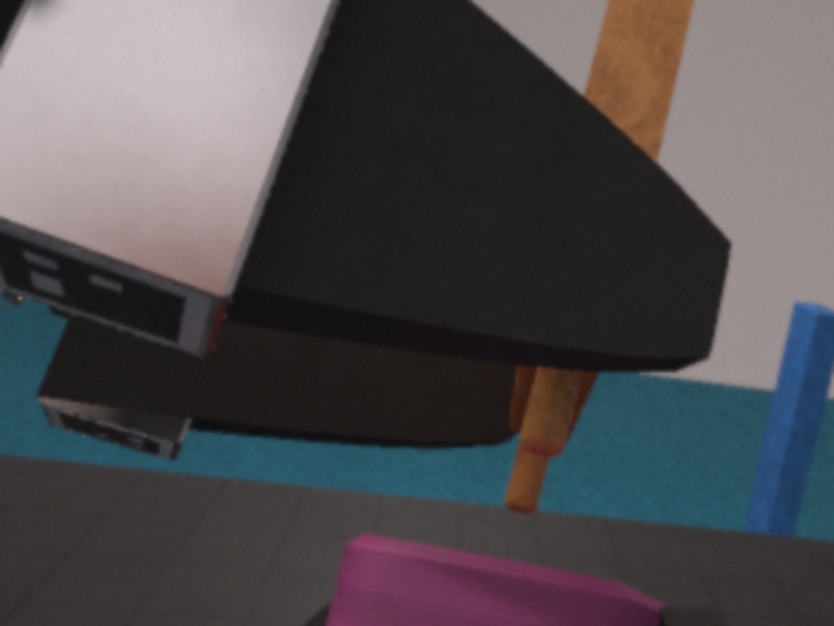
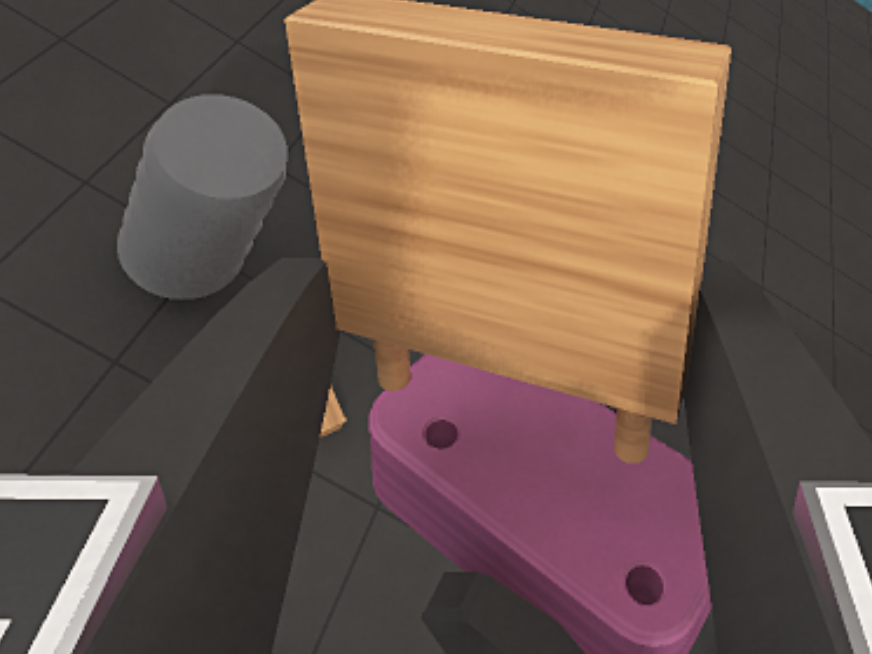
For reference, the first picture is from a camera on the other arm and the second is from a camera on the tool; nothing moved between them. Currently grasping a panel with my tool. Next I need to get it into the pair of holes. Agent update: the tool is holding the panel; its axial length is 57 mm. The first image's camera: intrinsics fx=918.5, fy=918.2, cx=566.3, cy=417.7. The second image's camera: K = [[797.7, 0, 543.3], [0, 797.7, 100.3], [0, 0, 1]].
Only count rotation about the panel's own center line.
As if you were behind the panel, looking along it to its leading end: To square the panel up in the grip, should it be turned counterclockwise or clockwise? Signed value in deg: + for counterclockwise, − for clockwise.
19
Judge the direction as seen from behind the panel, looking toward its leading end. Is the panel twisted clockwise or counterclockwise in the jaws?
Clockwise
